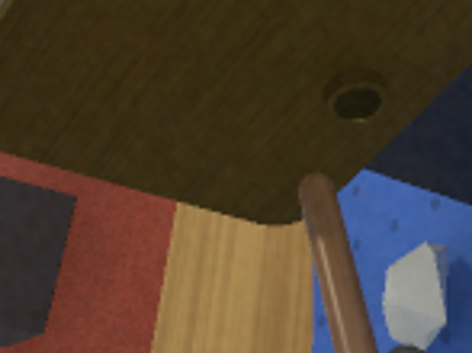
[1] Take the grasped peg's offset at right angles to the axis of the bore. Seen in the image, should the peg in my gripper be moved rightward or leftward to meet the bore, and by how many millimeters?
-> Rightward, 9.3 mm

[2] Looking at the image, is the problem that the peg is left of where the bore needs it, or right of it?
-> It's left of it.

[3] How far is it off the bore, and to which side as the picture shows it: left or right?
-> 9.3 mm to the left

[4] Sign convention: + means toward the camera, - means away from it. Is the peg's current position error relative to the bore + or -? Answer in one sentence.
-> The error is -.

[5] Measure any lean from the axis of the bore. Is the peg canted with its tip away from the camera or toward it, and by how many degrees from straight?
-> Tip toward the camera, 4°

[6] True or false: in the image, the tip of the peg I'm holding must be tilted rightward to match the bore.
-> True

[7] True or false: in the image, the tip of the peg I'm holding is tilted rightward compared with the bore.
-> False
